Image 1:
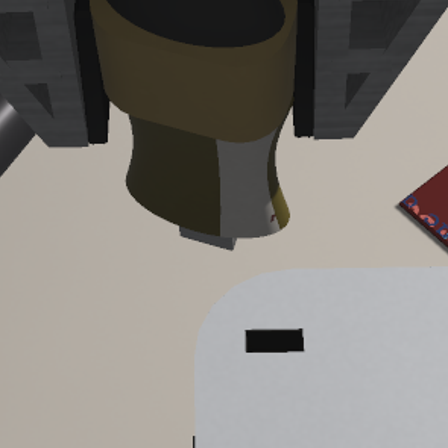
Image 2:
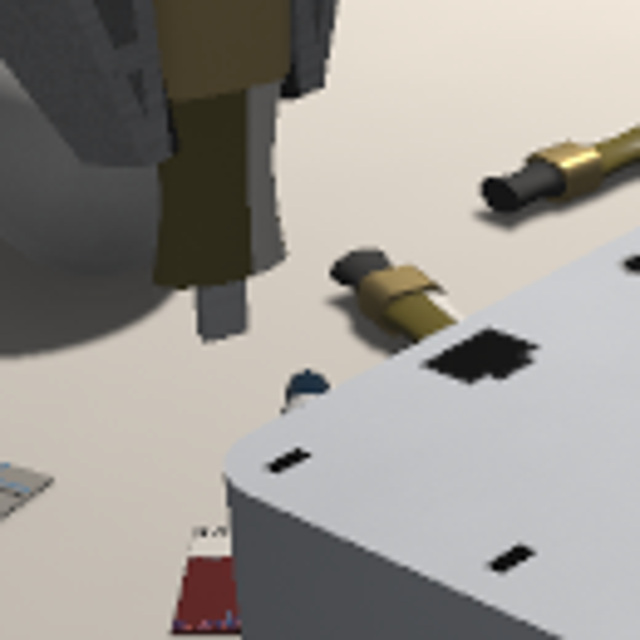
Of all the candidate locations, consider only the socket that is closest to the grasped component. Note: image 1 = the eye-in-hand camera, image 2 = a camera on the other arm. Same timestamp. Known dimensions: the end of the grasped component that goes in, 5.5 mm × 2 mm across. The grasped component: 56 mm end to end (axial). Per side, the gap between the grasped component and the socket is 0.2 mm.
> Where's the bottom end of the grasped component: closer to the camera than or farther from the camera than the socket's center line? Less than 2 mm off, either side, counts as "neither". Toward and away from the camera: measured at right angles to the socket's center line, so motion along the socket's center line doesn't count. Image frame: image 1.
neither
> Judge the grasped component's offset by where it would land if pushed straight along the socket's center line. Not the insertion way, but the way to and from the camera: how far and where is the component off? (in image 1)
1.5 mm too far from the camera
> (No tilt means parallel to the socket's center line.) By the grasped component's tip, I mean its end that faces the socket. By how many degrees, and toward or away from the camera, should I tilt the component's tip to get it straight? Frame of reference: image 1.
7 degrees, toward the camera.
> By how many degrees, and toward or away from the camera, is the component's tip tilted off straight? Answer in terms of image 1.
7 degrees, away from the camera.
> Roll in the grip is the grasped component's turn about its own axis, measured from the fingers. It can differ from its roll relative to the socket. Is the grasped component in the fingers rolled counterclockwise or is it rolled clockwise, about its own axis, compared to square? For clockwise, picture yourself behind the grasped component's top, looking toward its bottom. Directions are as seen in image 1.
Clockwise
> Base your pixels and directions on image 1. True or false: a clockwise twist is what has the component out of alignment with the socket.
True
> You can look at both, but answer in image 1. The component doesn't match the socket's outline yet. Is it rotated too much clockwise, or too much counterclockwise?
It's rotated too much clockwise.
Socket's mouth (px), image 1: (274, 340)
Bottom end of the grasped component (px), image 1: (209, 235)
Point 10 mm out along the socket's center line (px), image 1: (277, 293)
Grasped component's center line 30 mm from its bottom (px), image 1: (198, 79)
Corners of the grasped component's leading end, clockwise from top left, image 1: (186, 219), (239, 233), (233, 251), (180, 236)
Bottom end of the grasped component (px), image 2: (222, 334)
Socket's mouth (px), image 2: (287, 461)
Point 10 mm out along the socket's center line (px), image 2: (281, 385)
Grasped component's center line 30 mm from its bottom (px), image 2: (213, 70)
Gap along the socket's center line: 18.4 mm
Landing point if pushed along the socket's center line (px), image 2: (236, 478)
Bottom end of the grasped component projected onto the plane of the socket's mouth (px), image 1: (210, 326)
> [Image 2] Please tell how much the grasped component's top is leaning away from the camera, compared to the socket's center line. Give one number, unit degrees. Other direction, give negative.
-6
